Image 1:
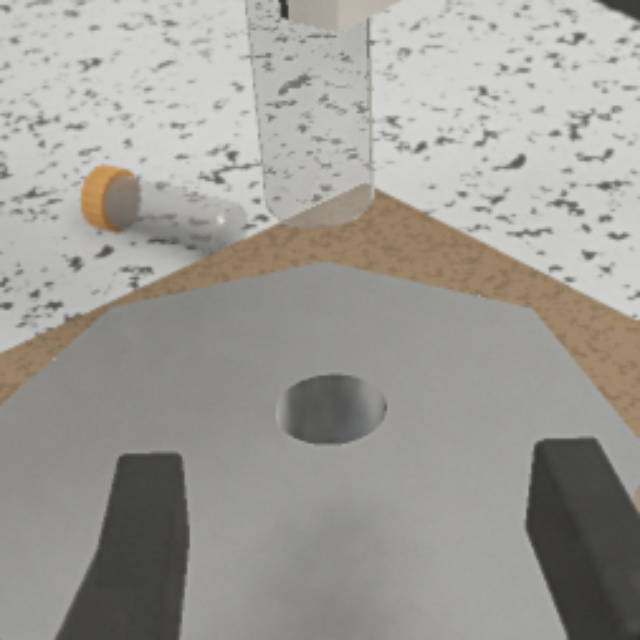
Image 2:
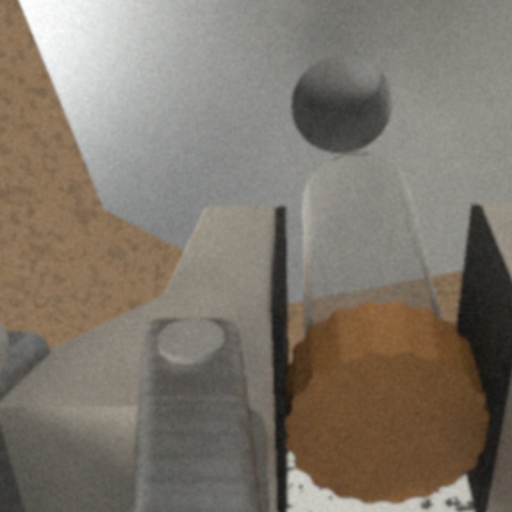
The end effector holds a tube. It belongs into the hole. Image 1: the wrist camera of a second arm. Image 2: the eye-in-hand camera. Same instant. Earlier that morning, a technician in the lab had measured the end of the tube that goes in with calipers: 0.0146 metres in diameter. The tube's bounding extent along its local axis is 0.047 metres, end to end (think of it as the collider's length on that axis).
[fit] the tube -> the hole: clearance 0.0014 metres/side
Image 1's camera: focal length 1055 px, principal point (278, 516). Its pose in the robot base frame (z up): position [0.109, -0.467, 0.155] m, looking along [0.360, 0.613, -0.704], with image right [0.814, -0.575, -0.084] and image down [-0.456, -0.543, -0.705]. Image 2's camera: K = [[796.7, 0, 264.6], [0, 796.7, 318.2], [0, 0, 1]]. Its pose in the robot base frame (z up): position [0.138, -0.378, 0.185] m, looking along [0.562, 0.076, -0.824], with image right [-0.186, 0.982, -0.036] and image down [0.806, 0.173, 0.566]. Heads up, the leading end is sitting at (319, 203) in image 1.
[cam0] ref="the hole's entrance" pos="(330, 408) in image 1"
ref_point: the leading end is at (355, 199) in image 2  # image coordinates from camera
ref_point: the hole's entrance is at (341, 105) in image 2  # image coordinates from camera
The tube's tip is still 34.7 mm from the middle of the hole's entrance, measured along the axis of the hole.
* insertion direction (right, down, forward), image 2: [0.04, -0.57, 0.82]
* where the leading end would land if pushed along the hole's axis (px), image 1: (332, 404)
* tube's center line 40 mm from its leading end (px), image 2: (379, 382)
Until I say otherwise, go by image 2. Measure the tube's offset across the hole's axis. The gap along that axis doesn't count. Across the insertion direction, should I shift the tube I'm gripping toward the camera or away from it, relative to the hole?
I should shift it toward the camera.
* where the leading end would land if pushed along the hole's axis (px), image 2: (344, 110)
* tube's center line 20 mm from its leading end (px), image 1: (310, 53)
